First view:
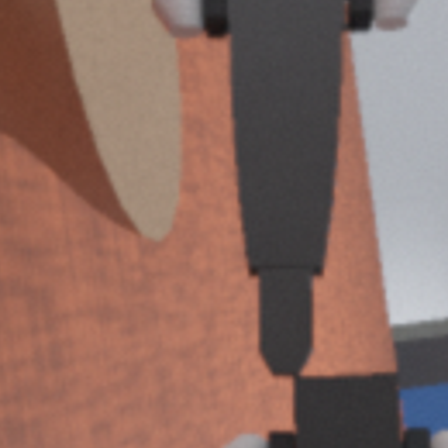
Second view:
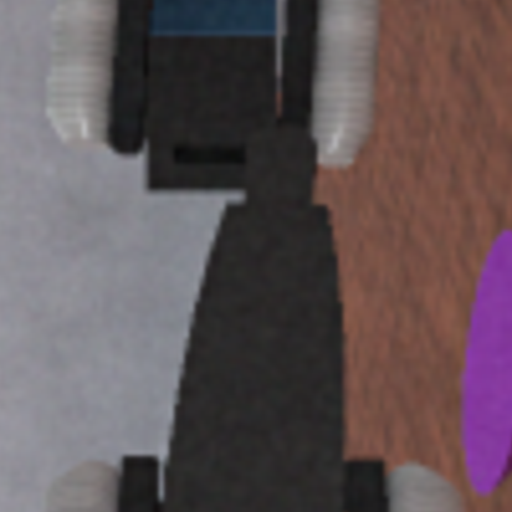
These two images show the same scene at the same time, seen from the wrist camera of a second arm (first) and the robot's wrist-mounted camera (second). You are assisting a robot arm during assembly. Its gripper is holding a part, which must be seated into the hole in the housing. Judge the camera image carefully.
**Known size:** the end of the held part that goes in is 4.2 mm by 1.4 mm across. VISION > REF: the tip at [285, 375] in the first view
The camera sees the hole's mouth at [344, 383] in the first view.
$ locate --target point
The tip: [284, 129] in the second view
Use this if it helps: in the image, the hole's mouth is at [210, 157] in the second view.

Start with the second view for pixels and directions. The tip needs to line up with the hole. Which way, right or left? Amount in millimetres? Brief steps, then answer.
Tip at [284, 129], hole at [210, 157]
Gap along the axis ≈ 0.2 mm
Pushed straight in, it lands at [284, 127]
Its miss has a component of 73.3 px right
Scale that way ≈ 16.24 px/mm
Offset = 73.3 / 16.24 = 4.5 mm
So: 4.5 mm left

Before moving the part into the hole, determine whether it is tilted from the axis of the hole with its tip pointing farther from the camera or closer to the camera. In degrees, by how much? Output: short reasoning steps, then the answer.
If it were straight, the part would be seen about 36° from end-on
It's seen about 38° from end-on
Its rear end leans 38 - 36 = 2° farther from the camera, so its tip points closer to the camera
So: 2° closer

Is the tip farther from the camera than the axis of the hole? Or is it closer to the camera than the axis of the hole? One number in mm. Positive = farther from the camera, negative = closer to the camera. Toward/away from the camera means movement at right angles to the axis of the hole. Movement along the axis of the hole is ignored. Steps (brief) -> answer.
The second view: tip at [284, 129], hole at [210, 157]
The first view: tip at [285, 375], hole at [344, 383]
Let g be the gap along the axis, d the offset away from the second view's camera, and s the offset to the right in the second view
s ≈ 4.5 mm
In the second view it looks -1.9 mm out along the axis: 0.6 g + 0.8 d - 0.02 s = -1.9
In the first view it looks 0.9 mm out along the axis: 0.97 g - 0.25 d + 0.01 s = 0.9
Solving: g = 0.3 mm, d = -2.4 mm
So: -2.4

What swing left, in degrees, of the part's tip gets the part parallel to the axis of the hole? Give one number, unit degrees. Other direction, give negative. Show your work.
Tip at [284, 129]
30 mm back along its center line: [256, 479]
If it were straight, that would be at [285, 465]
The difference has a component of 27.9 px left
At about 18.92 px/mm, that's 27.9 / 18.92 = 1.5 mm
Its rear end leans asin(1.5 / 30) = 3° that way, so its tip points right
So: 3
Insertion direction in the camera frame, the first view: [0.06, 0.96, -0.27]
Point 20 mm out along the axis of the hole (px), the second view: [203, 371]
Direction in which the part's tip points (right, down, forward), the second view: [0.08, -0.68, 0.73]
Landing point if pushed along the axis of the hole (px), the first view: [286, 378]
